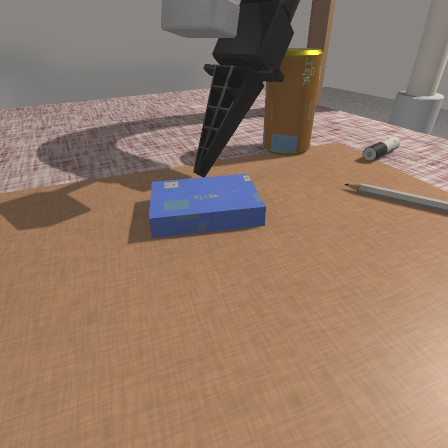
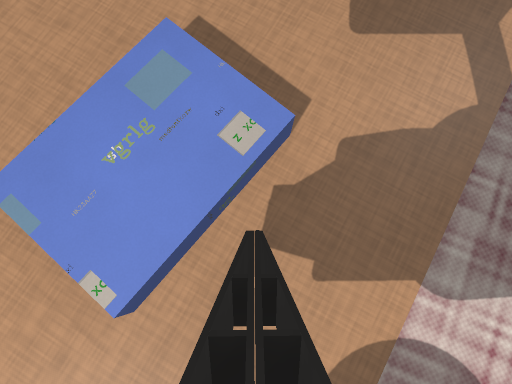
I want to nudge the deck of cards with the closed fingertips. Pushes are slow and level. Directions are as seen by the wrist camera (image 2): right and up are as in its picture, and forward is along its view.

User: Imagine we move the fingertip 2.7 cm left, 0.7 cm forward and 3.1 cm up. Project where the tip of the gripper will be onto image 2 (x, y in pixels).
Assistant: (185, 165)

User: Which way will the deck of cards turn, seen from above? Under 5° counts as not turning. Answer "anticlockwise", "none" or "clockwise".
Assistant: anticlockwise
